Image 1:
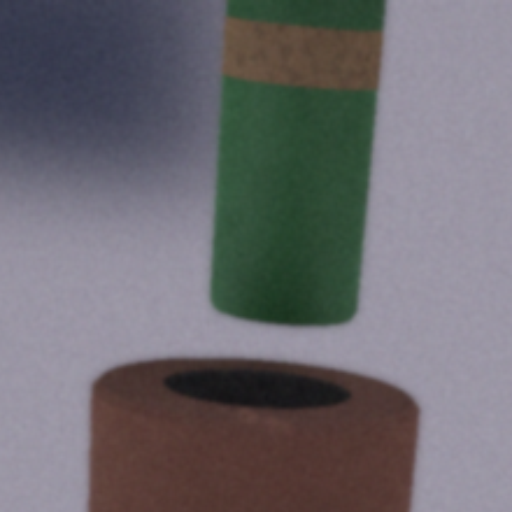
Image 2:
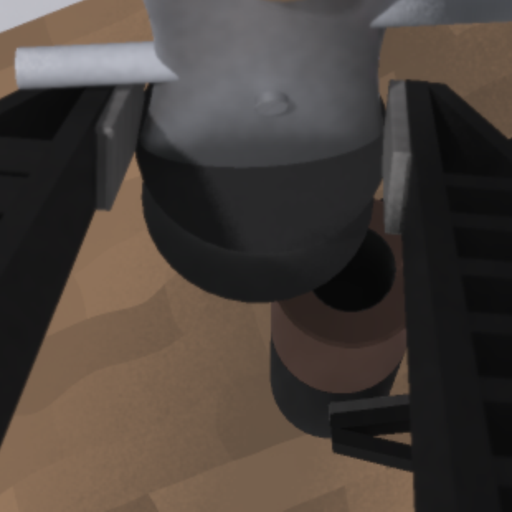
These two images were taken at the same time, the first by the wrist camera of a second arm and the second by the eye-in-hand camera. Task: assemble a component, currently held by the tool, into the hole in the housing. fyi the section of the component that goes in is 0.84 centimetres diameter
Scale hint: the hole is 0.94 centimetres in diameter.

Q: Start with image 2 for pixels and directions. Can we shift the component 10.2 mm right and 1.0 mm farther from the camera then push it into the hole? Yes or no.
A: No. Tilt the component's back end 2° left, pivoting on its leading end. Then make that move, and push it straight in.

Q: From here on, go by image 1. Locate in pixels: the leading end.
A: (283, 311)

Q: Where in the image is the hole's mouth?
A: (257, 387)

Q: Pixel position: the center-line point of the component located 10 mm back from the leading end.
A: (297, 125)

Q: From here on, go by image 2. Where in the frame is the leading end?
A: (253, 262)

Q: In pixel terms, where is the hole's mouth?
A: (350, 267)

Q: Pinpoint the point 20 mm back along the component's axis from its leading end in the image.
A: (259, 185)

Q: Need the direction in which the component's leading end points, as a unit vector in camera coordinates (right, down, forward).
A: [-0.09, 0.52, 0.85]

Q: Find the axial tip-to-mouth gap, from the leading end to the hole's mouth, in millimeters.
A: 2.4

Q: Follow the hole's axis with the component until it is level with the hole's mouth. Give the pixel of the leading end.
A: (253, 269)

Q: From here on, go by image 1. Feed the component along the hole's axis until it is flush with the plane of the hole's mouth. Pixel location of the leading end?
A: (280, 353)
